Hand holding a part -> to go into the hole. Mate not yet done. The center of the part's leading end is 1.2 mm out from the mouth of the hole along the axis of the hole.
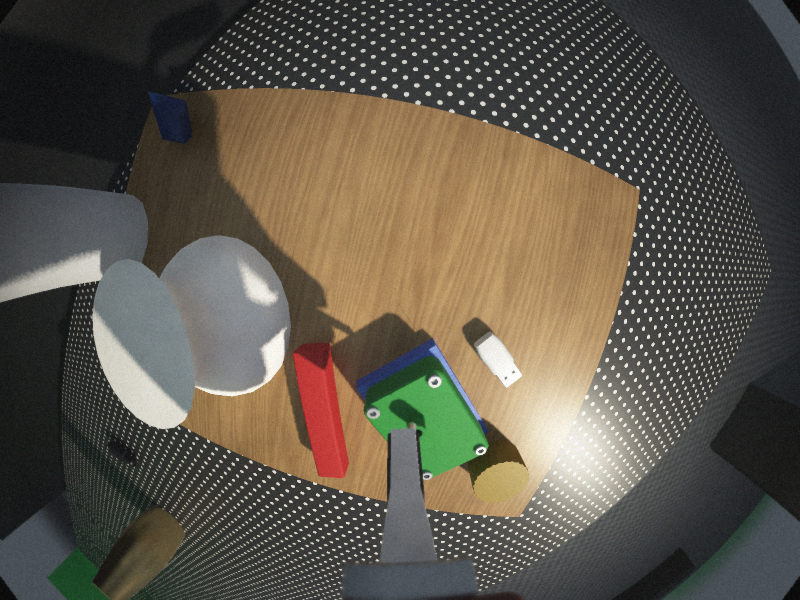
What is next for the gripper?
Swing the part's rear end 17 degrees right and 8 degrees to the near side, pivoting on its tip. Shift the part 1.4 mm right and 7.5 mm to the far side. Then slide it straight in.
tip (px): (413, 423)
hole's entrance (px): (416, 433)
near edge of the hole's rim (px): (416, 429)
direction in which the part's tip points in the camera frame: [0.26, -0.38, 0.89]
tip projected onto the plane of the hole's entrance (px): (412, 421)
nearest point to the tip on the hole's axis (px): (417, 435)
